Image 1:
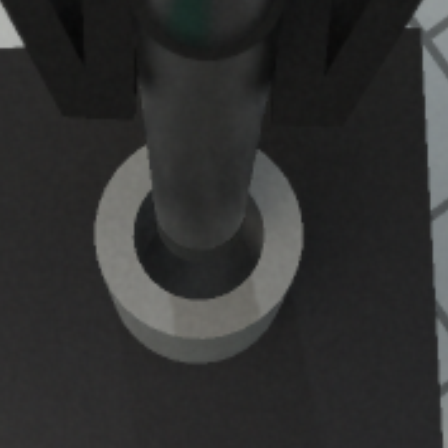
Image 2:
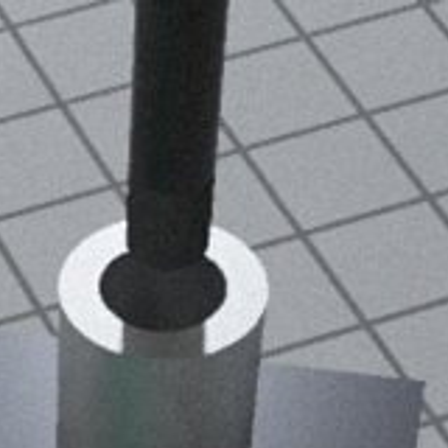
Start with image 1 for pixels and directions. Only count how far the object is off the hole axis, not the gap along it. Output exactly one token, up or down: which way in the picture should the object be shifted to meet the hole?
down
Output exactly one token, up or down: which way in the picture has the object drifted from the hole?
up
